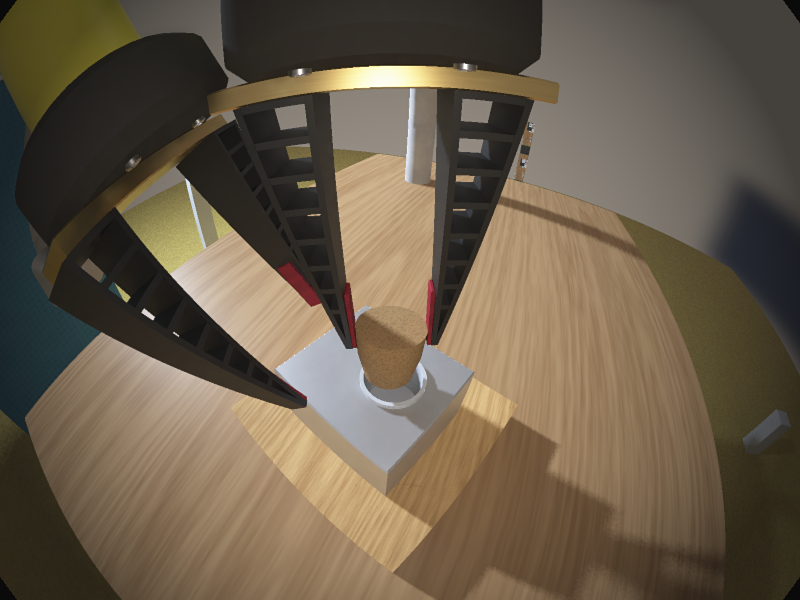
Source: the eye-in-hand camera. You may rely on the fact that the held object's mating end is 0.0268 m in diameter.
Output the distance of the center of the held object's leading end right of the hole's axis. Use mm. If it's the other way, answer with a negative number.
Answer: -2

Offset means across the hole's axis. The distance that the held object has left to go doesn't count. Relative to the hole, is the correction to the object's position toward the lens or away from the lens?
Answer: Away from the lens

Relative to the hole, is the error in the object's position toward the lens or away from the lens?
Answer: Toward the lens

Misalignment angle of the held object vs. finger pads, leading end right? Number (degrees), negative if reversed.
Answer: -5

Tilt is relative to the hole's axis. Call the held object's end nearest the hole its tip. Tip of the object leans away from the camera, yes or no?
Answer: No

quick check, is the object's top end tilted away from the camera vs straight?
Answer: yes
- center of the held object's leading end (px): (388, 371)
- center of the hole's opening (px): (393, 376)
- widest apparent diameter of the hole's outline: 60 px
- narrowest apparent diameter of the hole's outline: 48 px
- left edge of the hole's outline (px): (363, 374)
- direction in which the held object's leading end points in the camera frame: [-0.07, 0.85, 0.53]
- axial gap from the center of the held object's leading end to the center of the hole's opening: 6 mm
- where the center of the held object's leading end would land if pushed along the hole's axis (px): (387, 379)
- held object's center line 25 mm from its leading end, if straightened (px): (390, 333)
